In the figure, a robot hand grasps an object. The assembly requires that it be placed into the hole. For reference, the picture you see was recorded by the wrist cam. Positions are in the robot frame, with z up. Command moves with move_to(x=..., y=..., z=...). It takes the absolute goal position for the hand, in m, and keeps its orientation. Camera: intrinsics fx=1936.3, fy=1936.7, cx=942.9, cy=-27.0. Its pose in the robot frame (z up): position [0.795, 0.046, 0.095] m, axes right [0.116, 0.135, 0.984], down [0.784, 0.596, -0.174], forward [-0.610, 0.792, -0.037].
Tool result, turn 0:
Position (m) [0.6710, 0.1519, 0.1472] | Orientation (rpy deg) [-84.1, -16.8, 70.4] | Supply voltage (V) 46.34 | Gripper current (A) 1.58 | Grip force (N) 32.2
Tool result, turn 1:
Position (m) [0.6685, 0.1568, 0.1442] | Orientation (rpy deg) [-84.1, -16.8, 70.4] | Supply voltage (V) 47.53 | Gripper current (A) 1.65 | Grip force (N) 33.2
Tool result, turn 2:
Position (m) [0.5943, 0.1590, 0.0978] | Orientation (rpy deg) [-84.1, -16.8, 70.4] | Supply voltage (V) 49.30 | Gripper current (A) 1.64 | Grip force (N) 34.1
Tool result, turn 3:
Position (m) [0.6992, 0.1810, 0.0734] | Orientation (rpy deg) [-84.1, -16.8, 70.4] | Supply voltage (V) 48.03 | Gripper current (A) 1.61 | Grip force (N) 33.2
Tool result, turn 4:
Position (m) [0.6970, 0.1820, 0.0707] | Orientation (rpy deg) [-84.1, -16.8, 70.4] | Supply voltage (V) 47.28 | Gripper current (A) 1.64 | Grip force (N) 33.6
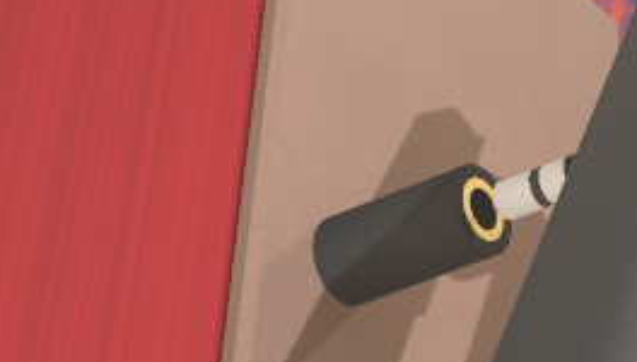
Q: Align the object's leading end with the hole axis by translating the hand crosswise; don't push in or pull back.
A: move_to(x=0.6970, y=0.1820, z=0.0707)

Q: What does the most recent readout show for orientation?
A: [-84.1, -16.8, 70.4]

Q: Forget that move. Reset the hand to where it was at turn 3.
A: move_to(x=0.6992, y=0.1810, z=0.0734)
